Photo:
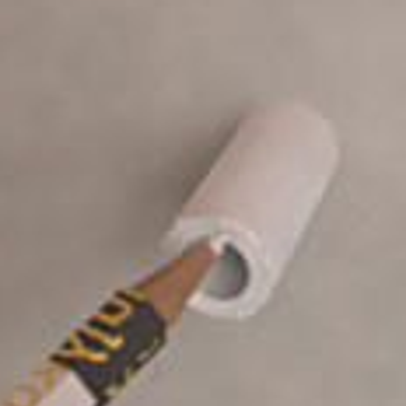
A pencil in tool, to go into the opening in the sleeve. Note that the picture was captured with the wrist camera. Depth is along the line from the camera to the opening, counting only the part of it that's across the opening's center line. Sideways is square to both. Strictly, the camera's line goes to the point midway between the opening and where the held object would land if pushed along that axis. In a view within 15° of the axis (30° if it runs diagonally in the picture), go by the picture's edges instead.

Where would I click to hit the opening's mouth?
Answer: (215, 268)

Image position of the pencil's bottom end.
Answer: (228, 230)

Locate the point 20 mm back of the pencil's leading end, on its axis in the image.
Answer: (128, 331)

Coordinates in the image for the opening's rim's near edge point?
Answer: (230, 243)

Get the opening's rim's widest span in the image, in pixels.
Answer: 75

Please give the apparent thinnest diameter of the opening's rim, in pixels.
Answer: 58

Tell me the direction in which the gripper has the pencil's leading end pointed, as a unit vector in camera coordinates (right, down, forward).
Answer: [0.66, -0.53, 0.53]

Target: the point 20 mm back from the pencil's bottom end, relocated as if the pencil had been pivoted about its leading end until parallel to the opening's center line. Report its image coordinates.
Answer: (175, 316)

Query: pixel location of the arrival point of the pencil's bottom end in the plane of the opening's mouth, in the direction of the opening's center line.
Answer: (229, 229)

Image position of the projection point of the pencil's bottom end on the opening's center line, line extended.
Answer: (214, 270)

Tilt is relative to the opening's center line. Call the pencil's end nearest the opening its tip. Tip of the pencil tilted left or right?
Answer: Right

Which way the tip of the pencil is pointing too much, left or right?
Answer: It points too much to the right.

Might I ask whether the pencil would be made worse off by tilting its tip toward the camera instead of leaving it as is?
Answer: Yes

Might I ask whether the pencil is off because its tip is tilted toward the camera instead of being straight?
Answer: Yes

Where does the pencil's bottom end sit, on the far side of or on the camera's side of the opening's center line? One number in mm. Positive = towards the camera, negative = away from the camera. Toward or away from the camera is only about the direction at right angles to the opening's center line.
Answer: 6.8

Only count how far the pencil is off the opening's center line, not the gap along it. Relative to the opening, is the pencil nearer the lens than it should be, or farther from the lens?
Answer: Nearer
